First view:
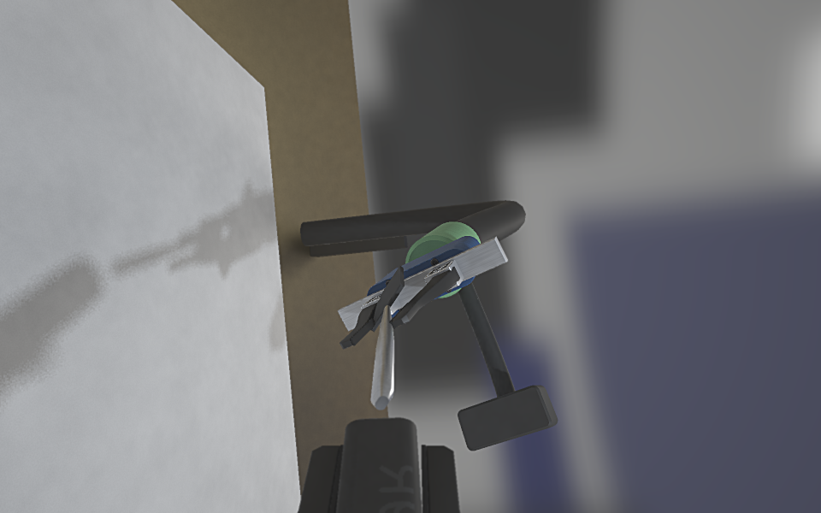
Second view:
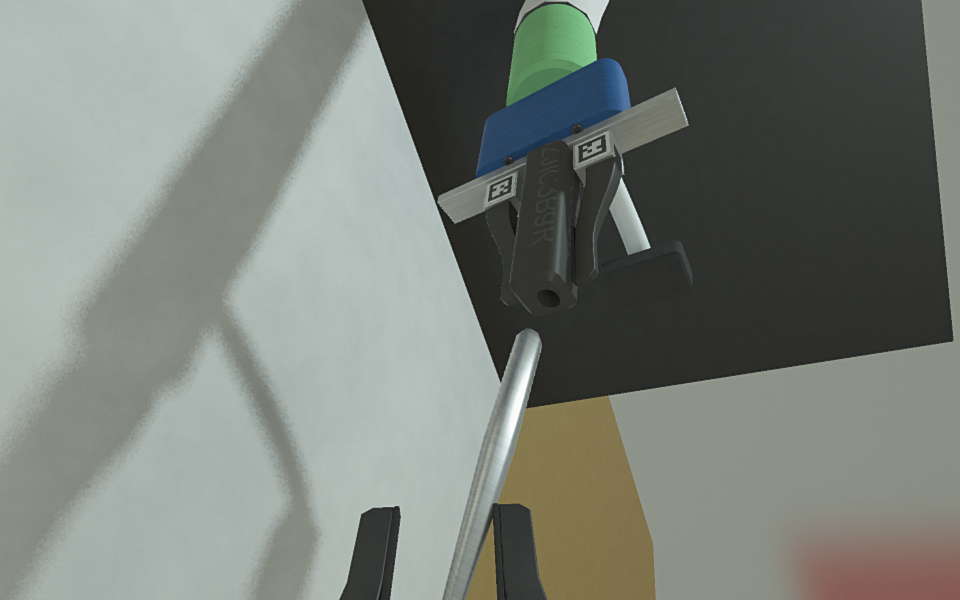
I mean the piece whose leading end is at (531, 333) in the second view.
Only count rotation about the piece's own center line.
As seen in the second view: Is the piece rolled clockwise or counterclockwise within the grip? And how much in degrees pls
clockwise, 28°
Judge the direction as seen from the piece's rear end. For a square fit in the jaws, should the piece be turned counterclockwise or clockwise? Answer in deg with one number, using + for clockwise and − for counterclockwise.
-28
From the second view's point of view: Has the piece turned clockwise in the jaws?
yes
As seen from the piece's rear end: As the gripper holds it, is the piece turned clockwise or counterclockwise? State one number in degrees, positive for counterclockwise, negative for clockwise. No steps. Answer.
-28
